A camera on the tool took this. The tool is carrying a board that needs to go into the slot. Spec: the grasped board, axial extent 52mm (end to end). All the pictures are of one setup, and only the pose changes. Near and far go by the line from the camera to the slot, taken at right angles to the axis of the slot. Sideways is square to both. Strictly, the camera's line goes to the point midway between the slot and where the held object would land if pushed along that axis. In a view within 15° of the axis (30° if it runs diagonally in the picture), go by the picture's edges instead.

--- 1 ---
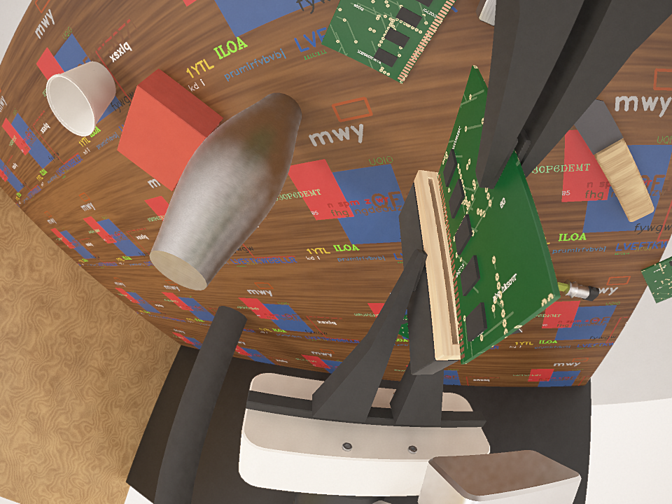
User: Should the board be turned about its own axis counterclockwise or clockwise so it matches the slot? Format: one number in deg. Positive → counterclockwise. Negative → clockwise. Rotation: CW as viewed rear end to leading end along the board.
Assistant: 2

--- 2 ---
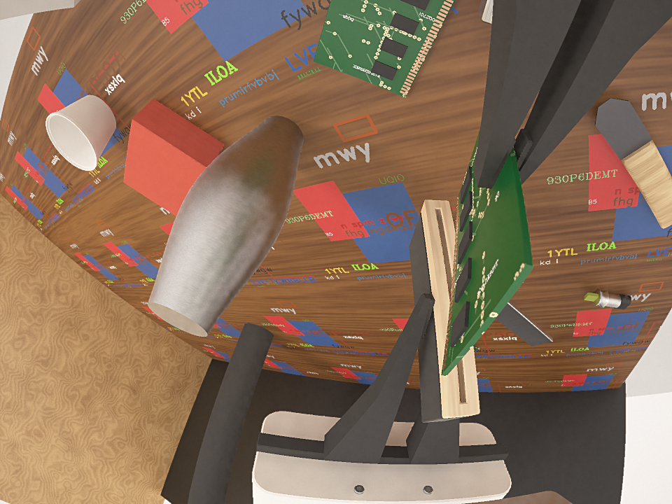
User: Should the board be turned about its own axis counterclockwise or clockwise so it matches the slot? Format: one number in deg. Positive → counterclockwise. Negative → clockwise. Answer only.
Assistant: 15

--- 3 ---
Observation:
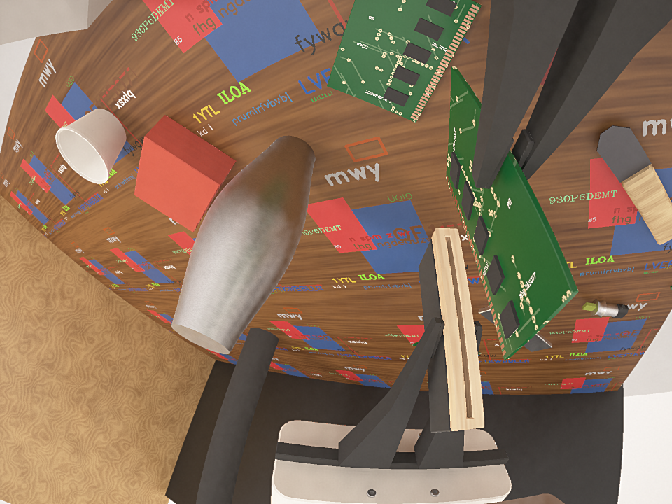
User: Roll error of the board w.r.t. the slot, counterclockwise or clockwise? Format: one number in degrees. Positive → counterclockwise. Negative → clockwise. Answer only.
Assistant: 7

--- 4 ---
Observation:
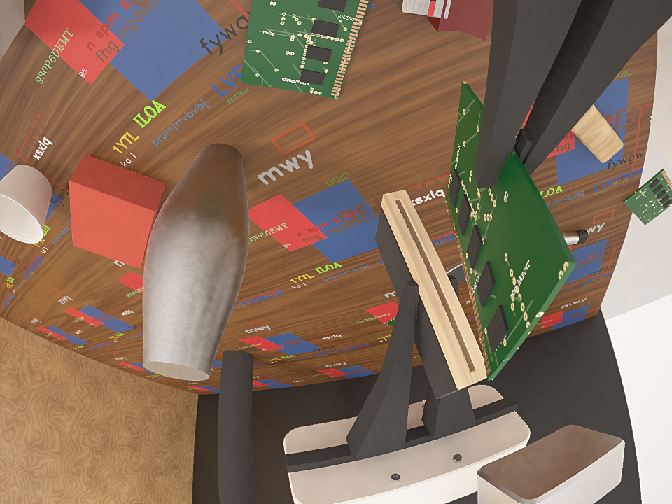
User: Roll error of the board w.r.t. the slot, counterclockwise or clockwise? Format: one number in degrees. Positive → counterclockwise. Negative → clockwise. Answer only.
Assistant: -17

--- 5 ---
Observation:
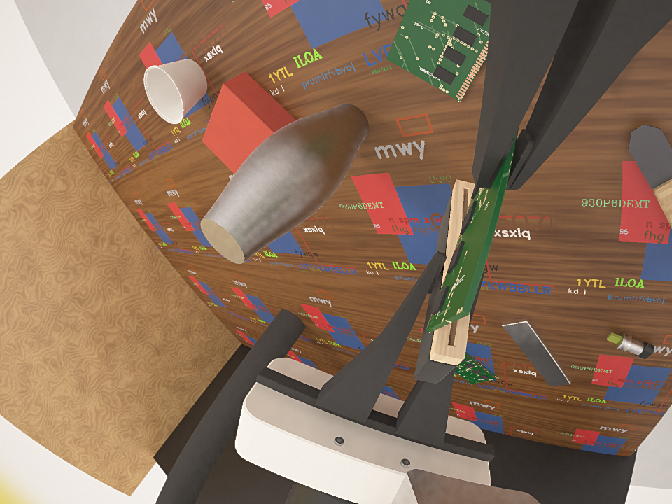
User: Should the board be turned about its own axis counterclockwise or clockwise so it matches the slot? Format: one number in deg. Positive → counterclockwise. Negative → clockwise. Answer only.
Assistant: 9

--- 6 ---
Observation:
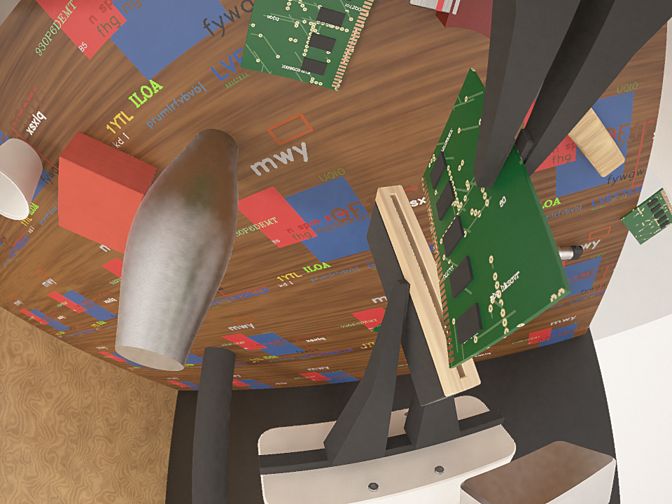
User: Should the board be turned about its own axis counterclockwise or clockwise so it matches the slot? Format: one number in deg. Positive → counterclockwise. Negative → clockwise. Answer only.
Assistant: 14

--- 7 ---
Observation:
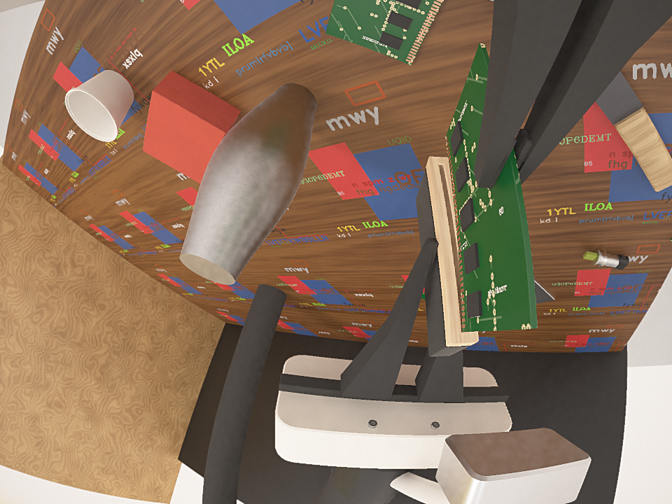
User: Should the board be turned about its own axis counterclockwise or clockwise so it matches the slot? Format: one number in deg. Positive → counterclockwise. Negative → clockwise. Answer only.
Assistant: 0

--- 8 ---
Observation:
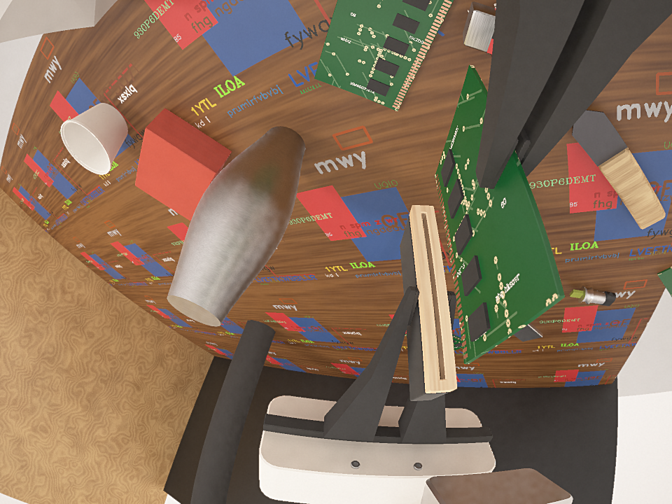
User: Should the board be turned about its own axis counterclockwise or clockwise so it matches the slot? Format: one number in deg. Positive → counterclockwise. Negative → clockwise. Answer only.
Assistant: 0
